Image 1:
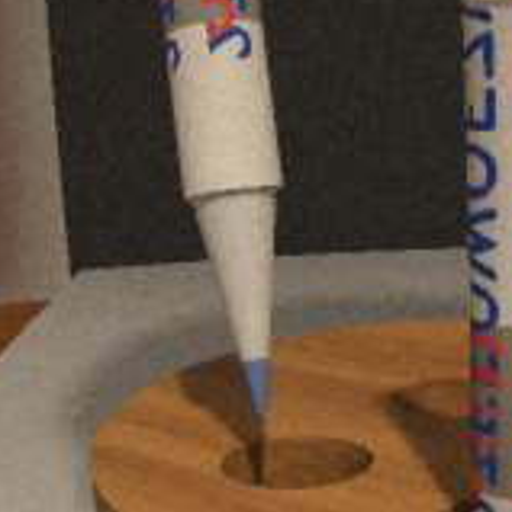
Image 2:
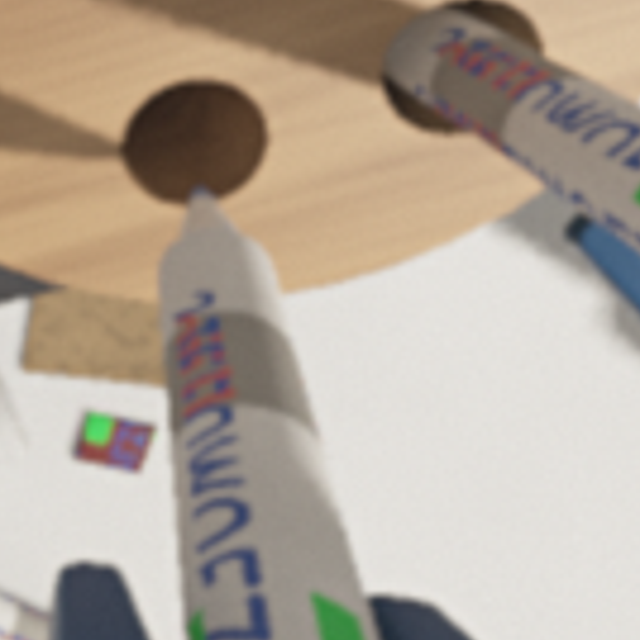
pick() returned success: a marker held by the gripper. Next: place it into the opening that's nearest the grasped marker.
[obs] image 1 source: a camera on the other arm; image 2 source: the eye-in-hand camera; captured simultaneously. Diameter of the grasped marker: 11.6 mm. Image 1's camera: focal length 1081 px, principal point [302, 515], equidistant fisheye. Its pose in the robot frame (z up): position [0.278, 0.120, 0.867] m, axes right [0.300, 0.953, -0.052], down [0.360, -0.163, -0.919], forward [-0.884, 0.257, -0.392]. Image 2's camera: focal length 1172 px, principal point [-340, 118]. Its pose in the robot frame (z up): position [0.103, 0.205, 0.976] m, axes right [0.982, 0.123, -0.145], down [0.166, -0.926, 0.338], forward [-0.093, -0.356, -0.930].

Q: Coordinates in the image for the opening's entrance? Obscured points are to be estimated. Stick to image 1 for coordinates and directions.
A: [296, 461]

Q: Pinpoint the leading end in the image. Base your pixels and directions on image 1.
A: [261, 413]

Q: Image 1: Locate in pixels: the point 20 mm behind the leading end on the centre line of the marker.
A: [240, 247]

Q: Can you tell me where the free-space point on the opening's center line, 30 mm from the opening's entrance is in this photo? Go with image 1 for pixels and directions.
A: [282, 216]

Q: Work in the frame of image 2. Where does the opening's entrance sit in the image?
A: [193, 143]

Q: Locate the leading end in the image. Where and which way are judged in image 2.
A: [199, 190]

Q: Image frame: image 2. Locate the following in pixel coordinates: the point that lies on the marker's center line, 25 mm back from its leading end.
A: [213, 270]

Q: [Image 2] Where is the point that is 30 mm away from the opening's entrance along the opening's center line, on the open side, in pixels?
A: [269, 240]

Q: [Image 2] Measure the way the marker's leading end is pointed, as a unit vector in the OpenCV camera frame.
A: [0.35, -0.31, 0.89]

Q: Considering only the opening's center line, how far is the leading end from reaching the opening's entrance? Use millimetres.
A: 7 mm

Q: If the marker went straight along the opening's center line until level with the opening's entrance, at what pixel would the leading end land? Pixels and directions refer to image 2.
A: [185, 170]

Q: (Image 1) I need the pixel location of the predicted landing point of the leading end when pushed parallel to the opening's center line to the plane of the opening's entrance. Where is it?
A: [265, 465]

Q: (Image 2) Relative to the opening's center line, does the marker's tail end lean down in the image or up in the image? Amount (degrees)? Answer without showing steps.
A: 1 deg up

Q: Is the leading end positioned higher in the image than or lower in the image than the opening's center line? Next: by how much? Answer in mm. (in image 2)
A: 4 mm lower

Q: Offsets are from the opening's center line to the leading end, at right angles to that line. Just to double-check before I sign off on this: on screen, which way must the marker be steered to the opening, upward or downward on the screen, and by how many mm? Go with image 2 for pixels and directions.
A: Upward, 4 mm
